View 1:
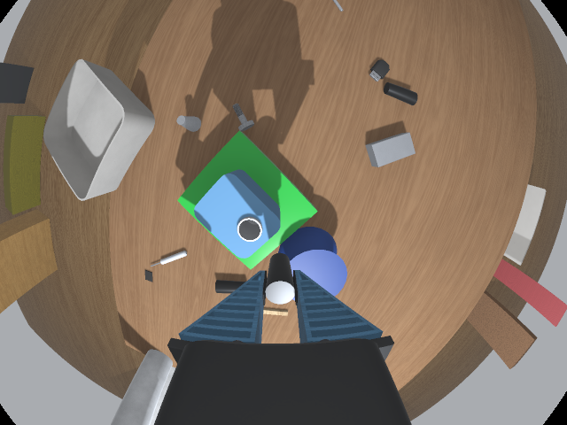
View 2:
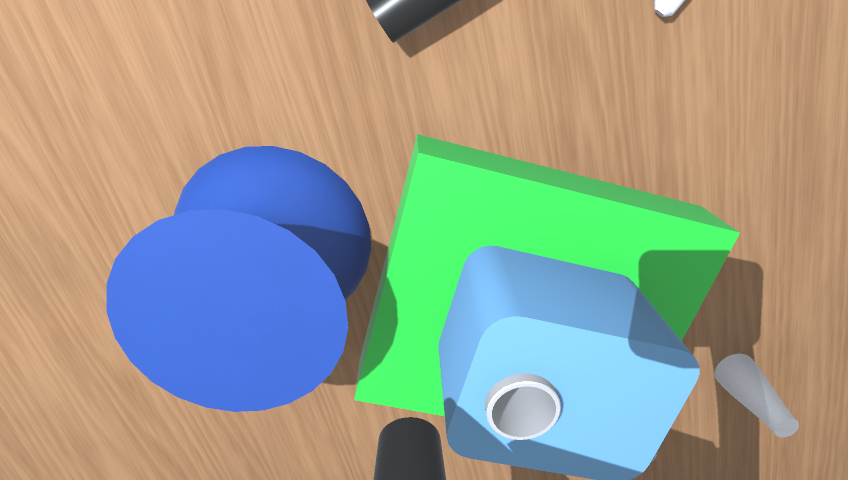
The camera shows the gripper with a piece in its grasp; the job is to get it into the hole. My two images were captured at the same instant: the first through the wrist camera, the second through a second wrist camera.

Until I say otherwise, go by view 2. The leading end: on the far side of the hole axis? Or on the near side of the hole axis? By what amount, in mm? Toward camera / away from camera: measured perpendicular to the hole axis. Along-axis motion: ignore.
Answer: near side, 10.7 mm
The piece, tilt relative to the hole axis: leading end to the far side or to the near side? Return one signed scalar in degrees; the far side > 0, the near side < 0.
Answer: 0
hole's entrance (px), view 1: (249, 230)
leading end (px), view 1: (279, 261)
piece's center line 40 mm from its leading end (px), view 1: (280, 288)
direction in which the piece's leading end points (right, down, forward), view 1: [-0.01, -0.28, 0.96]
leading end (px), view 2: (409, 441)
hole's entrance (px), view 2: (524, 412)
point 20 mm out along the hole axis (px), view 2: (538, 463)
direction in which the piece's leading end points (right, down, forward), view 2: [-0.04, -0.40, 0.91]
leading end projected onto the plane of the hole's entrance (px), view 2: (409, 401)
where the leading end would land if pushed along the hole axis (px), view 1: (279, 253)
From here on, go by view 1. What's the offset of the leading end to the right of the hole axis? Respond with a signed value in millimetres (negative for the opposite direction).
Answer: 30.6
